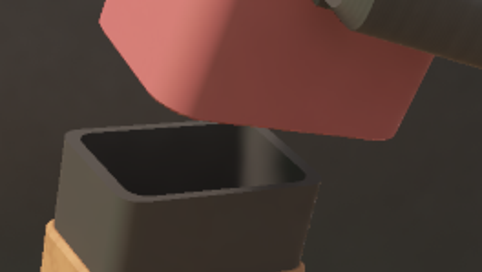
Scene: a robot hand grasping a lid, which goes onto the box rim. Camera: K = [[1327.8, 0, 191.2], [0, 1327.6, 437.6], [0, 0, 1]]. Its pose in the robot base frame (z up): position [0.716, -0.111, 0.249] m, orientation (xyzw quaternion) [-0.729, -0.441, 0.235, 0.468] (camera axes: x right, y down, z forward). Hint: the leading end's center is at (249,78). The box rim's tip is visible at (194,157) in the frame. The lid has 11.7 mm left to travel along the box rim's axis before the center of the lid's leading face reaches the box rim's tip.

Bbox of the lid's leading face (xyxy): [85, 9, 409, 145]
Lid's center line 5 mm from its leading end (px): (266,37)
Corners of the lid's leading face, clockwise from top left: (85,9), (318,45), (409,145), (164,118)
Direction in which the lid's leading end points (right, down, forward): [-0.34, 0.73, 0.59]
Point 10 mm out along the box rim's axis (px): (209,76)
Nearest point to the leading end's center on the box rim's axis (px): (212,61)
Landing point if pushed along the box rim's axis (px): (229,174)
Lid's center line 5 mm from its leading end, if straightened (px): (258,34)

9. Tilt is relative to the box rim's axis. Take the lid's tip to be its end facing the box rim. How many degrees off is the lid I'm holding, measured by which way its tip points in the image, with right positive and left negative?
-10.2°

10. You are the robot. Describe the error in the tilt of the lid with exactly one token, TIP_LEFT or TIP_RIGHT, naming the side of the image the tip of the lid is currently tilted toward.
TIP_LEFT

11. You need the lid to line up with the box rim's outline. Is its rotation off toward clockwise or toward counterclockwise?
It's off toward clockwise.

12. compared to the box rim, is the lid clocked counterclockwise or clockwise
clockwise

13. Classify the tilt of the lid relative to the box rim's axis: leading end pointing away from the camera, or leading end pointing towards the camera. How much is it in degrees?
Away, 0.4°

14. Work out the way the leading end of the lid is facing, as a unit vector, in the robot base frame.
[-0.31, -0.14, -0.94]

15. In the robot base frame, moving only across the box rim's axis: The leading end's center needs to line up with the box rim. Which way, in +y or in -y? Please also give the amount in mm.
-y, 2.2 mm

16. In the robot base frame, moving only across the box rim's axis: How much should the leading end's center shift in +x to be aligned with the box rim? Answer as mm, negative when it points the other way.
-4.4

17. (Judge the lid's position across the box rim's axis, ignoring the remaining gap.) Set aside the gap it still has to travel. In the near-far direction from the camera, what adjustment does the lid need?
Move it farther from the camera.

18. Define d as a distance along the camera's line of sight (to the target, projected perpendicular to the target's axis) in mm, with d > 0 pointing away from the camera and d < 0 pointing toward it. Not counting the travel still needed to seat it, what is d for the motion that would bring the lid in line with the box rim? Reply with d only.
2.5

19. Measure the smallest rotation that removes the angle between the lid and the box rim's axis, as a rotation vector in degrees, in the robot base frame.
[8, -6, -2]

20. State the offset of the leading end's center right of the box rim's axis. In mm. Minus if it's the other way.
4.4

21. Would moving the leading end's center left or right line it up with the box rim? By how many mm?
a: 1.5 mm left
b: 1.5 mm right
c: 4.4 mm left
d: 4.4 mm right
c
